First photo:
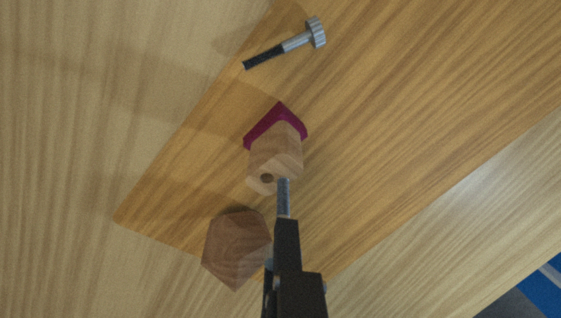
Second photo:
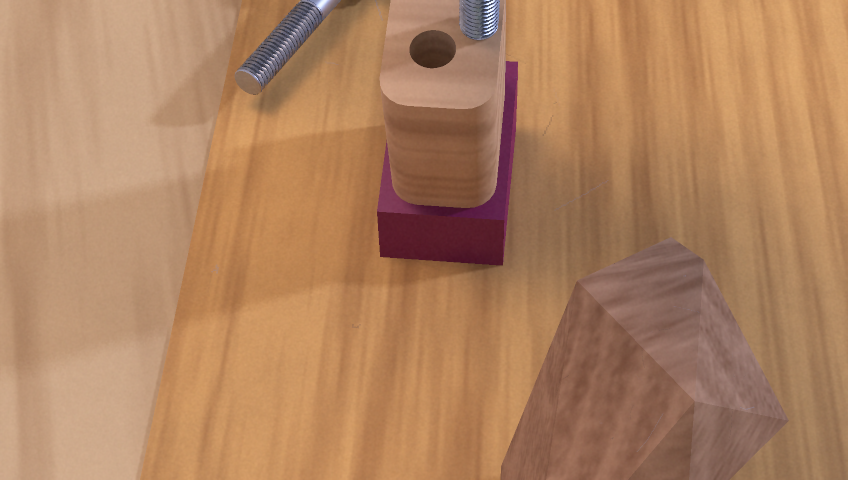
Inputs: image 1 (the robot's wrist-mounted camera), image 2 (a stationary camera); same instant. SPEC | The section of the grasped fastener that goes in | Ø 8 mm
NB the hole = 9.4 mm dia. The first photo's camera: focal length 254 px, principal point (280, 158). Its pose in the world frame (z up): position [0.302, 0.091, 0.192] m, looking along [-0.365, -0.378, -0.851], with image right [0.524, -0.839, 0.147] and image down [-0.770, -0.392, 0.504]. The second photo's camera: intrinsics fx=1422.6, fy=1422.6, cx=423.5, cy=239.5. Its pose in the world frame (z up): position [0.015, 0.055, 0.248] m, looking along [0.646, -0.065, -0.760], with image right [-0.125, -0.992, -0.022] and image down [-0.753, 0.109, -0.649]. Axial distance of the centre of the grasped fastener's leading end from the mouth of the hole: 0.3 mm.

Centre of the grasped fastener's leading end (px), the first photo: (283, 180)
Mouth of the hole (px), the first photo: (266, 178)
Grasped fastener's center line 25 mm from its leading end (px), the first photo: (283, 212)
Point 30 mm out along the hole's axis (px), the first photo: (264, 215)
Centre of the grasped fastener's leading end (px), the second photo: (478, 25)
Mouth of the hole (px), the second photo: (432, 49)
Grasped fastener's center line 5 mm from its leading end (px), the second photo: (479, 10)
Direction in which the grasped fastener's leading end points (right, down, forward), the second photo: [0.02, 0.44, 0.90]
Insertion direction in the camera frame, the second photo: [0.04, 0.48, 0.88]
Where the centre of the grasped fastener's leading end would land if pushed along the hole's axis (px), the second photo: (478, 26)
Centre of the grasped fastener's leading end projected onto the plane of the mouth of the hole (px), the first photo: (283, 180)

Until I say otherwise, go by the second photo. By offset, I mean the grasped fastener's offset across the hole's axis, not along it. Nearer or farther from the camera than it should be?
farther

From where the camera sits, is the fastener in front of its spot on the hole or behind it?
behind

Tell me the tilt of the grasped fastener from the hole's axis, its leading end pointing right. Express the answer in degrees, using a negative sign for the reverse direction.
-2

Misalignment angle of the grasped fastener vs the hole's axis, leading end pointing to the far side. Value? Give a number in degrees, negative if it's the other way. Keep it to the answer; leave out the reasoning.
2

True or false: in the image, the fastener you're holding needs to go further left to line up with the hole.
True

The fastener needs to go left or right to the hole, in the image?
Left
